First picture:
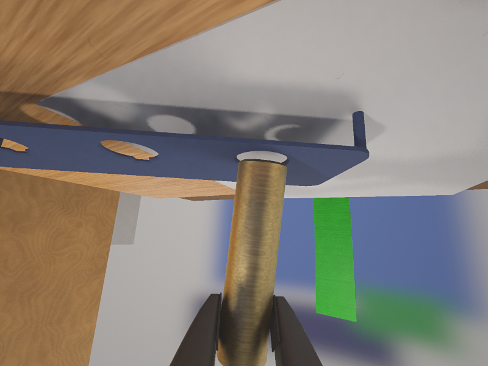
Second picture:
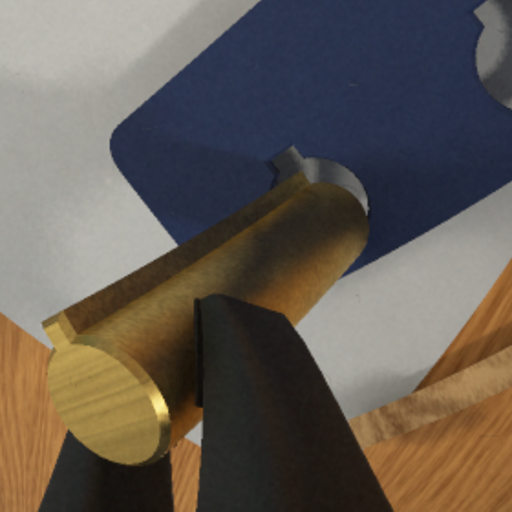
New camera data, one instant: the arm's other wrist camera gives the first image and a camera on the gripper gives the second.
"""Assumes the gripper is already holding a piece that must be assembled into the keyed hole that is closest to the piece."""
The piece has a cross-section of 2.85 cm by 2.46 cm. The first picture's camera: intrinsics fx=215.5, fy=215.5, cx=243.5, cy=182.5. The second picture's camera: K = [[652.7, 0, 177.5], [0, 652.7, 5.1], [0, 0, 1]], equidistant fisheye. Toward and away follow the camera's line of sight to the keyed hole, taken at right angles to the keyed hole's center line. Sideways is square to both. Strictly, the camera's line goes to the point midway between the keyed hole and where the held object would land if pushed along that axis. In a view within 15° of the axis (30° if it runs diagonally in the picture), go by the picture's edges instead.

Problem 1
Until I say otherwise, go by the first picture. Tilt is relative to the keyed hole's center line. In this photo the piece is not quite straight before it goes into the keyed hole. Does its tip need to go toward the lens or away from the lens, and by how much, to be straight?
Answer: Away from the lens, 10°

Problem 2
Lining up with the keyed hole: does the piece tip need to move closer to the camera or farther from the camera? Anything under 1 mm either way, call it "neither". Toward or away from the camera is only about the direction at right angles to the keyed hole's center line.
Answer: Farther

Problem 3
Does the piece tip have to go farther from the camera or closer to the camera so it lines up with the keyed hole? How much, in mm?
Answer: Farther, 5.2 mm

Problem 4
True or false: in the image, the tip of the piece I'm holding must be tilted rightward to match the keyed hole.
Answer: False

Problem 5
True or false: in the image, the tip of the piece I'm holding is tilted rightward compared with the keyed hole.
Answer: True
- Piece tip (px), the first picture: (263, 163)
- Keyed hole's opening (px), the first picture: (261, 161)
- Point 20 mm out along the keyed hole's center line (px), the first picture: (260, 198)
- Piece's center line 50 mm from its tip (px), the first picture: (251, 262)
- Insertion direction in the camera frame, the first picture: [0.05, -0.97, 0.22]
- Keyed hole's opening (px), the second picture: (318, 204)
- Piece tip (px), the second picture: (327, 224)
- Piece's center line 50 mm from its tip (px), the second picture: (239, 299)
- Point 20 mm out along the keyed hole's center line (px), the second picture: (294, 241)
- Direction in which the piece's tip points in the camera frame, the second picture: [0.55, -0.03, 0.84]
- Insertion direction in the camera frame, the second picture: [0.48, -0.20, 0.85]
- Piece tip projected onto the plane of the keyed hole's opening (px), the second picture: (330, 219)
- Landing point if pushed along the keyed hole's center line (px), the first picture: (263, 157)
